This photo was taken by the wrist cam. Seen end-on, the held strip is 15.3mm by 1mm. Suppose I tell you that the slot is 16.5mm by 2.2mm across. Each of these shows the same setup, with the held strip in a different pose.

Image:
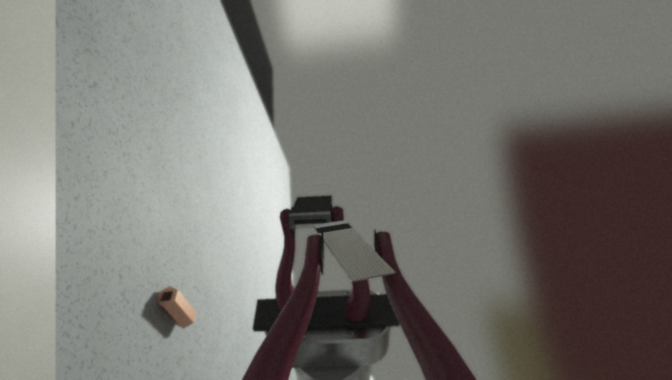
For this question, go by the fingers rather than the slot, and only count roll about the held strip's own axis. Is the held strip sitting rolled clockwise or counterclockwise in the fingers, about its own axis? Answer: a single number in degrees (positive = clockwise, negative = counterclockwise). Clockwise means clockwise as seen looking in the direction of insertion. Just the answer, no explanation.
0
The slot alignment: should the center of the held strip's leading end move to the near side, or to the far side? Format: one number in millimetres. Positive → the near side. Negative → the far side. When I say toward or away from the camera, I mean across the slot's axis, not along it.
-6.8
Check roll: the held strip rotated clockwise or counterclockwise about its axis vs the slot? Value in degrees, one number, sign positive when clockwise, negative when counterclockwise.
0
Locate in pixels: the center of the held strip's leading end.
[329, 223]
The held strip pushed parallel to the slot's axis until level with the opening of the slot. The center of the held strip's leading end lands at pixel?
[330, 212]

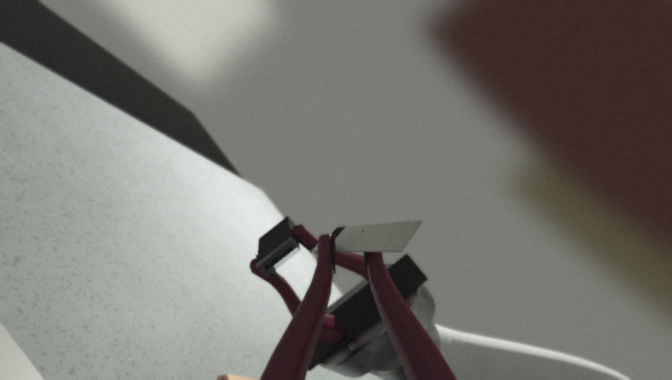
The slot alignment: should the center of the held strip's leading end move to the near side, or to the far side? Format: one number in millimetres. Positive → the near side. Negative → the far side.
-8.6
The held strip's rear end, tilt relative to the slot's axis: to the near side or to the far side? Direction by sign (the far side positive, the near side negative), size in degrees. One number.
-17
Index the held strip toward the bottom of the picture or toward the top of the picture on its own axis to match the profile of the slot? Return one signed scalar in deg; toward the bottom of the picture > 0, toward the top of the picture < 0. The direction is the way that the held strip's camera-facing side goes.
3
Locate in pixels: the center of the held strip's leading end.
[322, 239]
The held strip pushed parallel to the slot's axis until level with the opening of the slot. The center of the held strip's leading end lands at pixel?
[320, 233]

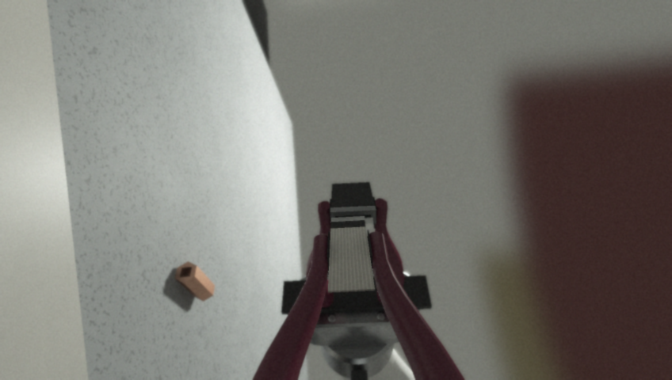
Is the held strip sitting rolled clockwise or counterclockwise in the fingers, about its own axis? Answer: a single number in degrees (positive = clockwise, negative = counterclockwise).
-1
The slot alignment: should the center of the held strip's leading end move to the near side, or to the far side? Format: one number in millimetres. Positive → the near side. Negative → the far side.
-1.2
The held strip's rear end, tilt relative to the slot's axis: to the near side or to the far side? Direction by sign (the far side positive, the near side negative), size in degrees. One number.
0
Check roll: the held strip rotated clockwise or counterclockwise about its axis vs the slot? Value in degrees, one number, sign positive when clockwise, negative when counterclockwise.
-1
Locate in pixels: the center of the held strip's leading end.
[347, 217]
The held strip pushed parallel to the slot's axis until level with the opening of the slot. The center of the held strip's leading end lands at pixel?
[347, 215]

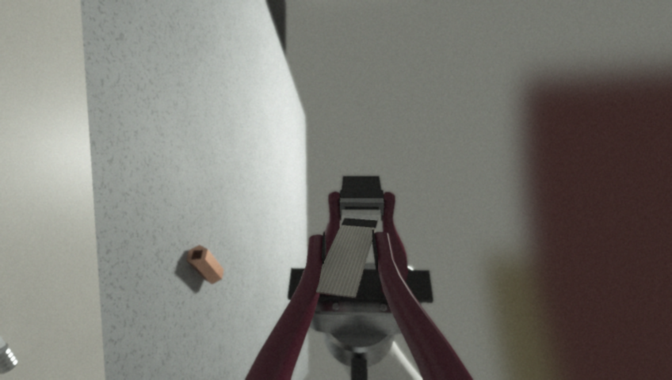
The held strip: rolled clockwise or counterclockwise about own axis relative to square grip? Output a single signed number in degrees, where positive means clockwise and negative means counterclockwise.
0
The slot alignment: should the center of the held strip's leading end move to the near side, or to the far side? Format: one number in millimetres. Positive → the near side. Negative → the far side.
-1.9
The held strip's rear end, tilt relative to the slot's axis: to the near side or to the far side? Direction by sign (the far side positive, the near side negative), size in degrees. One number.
3
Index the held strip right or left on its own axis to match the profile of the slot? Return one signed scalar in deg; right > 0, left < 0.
2
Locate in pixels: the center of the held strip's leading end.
[362, 215]
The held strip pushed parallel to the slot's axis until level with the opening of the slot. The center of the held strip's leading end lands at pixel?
[362, 205]

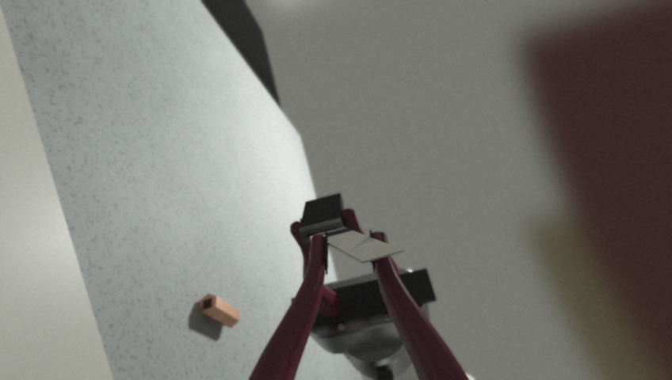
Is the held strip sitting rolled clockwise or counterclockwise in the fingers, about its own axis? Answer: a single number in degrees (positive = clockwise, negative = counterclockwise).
-7
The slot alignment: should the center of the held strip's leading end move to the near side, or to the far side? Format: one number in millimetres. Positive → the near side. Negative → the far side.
-5.4
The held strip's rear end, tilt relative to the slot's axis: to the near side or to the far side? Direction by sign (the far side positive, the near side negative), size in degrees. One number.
-21
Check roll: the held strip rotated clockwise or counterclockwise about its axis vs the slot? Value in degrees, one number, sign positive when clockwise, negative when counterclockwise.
9
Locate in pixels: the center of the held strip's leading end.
[329, 231]
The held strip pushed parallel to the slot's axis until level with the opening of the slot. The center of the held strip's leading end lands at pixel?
[329, 224]

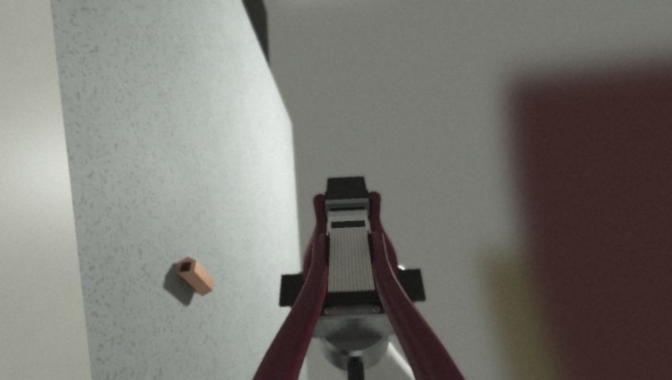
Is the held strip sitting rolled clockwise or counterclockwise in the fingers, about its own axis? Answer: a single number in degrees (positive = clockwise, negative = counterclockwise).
0
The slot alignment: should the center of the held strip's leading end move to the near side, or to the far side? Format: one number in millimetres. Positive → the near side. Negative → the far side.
0.0
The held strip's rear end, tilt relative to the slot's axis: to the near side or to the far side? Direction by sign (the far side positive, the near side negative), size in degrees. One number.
0
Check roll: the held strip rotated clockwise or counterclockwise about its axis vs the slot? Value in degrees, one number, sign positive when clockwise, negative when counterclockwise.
0
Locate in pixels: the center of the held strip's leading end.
[347, 217]
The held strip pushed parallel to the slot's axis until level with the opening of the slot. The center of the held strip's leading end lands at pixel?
[347, 209]

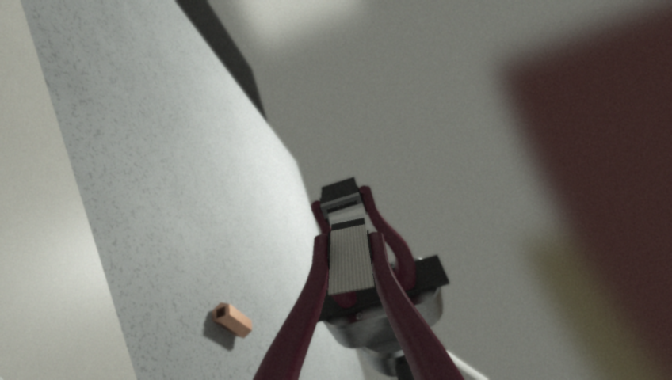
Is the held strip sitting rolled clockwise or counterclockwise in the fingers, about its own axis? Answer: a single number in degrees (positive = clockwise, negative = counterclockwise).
-10
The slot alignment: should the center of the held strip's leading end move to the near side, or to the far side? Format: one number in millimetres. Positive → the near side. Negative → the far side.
-2.2
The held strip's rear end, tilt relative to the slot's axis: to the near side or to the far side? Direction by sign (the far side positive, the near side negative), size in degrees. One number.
5
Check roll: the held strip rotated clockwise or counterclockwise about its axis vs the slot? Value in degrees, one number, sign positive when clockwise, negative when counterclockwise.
5
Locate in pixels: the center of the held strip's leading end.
[347, 217]
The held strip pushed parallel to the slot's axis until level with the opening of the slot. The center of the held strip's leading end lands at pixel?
[345, 202]

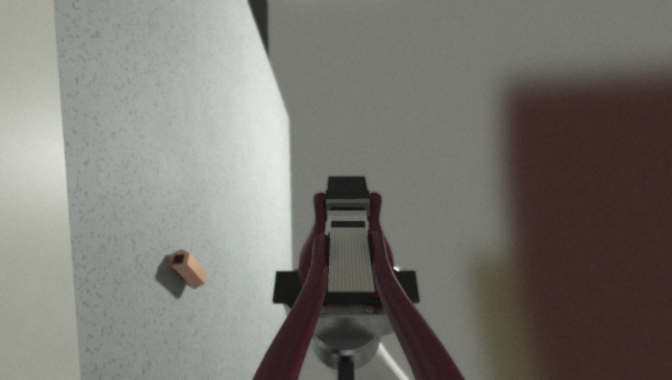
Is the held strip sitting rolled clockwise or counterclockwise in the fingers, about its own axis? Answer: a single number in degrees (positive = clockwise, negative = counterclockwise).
3
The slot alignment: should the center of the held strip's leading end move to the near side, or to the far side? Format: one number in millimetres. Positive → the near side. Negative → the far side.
0.2
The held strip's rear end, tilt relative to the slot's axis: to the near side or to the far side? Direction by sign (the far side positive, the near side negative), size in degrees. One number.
0
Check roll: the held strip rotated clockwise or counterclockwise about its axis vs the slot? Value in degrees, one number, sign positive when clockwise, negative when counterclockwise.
0
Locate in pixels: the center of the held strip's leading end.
[347, 217]
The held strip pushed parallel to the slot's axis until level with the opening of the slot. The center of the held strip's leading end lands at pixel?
[347, 210]
